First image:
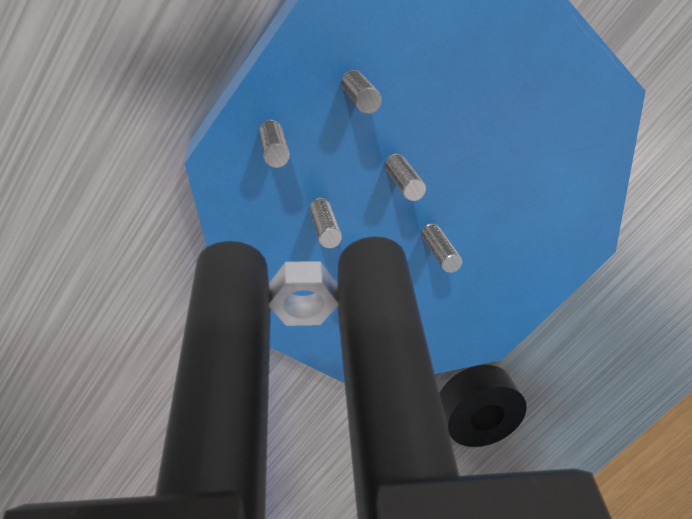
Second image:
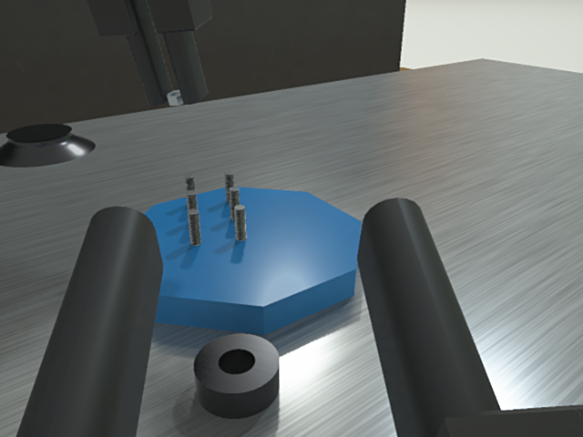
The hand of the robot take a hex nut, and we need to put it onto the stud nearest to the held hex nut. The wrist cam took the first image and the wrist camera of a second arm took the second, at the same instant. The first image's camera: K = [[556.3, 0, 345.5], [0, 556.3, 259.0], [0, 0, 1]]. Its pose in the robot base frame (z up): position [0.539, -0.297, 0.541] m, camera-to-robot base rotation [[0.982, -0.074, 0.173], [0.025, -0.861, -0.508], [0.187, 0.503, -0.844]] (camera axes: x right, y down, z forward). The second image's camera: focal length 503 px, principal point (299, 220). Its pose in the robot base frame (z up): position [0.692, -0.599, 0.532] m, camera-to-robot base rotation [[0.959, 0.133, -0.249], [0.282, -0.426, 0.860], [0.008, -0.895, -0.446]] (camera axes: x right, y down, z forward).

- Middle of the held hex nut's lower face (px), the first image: (302, 282)
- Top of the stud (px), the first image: (276, 156)
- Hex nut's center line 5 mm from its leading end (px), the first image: (303, 304)
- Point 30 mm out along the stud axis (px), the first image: (290, 212)
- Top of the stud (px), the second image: (189, 175)
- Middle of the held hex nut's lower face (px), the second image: (178, 102)
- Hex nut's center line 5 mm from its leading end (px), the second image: (175, 93)
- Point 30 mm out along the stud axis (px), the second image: (184, 127)
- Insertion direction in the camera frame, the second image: [-0.01, 0.89, 0.45]
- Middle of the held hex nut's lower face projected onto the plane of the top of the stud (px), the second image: (185, 178)
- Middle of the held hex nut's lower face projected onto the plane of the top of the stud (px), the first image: (278, 176)

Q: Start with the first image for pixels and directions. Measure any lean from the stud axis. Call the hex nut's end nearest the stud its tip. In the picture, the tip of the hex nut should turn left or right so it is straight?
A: left

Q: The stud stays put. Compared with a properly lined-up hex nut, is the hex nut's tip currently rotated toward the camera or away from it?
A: The tip is rotated 10° toward the camera.

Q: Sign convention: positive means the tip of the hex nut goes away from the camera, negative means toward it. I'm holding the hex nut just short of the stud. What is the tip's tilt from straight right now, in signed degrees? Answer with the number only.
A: -10

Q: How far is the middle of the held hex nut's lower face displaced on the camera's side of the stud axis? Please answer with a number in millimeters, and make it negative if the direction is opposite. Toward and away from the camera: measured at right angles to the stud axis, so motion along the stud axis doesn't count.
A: -4.9

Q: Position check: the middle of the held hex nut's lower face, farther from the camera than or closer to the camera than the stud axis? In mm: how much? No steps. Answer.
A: Farther, 4.9 mm

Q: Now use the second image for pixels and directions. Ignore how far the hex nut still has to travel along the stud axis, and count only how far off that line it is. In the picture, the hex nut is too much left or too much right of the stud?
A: Too much left
